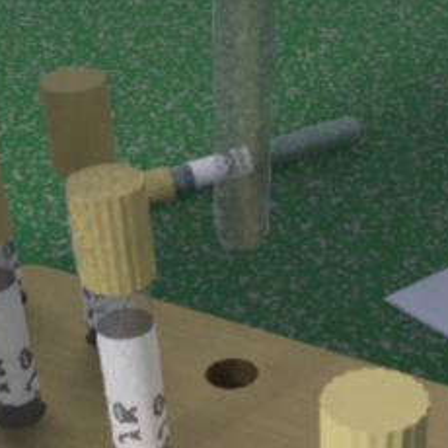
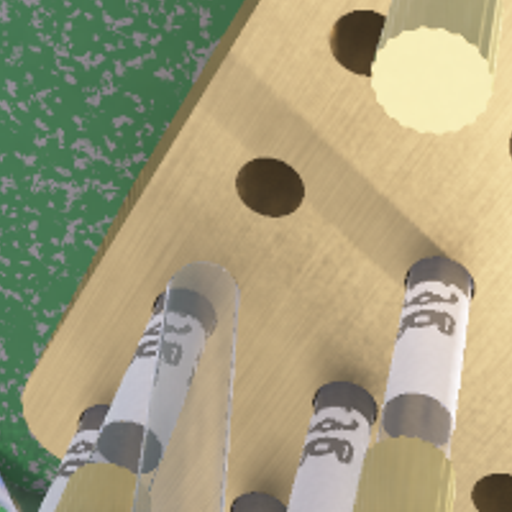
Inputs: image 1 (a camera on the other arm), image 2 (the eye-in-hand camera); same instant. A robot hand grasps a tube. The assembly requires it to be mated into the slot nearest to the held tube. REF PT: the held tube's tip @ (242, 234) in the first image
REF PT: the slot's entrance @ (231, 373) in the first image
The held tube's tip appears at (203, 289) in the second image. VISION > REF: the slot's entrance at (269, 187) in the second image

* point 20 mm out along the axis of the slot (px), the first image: (224, 268)
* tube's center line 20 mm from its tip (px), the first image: (243, 121)
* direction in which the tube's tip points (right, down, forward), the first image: [-0.02, 0.60, 0.80]
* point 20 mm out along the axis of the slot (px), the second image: (232, 286)
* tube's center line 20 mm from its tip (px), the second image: (189, 410)
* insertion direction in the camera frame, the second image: [0.19, -0.38, 0.90]
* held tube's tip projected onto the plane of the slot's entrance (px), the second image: (253, 166)
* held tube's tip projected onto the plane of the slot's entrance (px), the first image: (249, 366)

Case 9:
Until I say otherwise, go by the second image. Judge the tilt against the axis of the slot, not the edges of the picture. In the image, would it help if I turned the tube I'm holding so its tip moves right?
Yes

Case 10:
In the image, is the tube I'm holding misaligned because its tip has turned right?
No

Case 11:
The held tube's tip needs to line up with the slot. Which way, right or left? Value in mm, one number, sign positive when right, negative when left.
3.0

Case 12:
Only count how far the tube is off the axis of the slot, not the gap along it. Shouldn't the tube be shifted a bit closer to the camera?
No

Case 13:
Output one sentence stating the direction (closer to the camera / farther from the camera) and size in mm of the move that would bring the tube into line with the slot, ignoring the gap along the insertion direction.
Move it 2.0 mm farther from the camera.

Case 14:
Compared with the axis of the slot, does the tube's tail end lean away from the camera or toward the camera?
toward

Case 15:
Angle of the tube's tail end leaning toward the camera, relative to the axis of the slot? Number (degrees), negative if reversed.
7
